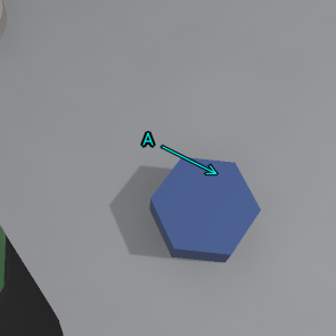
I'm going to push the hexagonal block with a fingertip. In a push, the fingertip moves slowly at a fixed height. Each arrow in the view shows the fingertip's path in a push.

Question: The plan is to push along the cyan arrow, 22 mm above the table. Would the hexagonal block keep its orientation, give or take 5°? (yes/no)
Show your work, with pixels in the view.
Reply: The push goes from [162, 146] to [216, 173].
In the view, it goes mostly right.
The center of mass is at [203, 209].
The push's line passes above the center of mass.
Pushing right, above the center of mass, turns it clockwise.
Answer: no
